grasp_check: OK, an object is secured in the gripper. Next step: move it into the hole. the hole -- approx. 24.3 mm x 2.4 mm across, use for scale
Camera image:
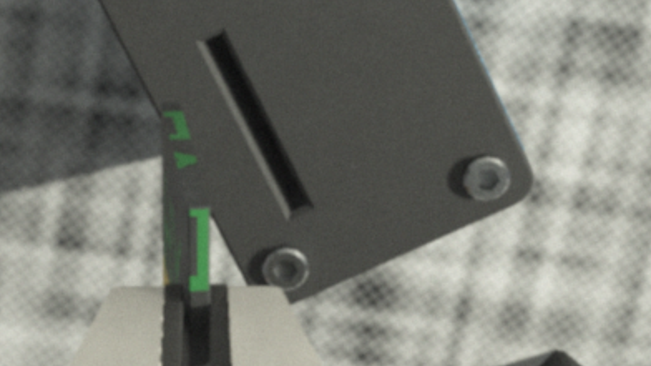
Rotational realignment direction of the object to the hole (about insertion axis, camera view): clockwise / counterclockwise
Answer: counterclockwise
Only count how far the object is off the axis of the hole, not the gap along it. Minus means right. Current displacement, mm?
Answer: 10 mm
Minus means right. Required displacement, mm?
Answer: -10 mm
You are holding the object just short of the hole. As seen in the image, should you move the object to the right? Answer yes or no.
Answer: Yes
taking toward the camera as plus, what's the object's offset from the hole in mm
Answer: -5 mm
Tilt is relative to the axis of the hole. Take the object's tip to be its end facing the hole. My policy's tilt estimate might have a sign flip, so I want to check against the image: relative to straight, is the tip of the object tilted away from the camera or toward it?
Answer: The tip is tilted away from the camera.
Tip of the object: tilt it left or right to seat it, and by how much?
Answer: Right by 5°
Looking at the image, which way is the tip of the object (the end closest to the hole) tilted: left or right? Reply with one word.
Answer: left
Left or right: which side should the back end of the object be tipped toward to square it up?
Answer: Left
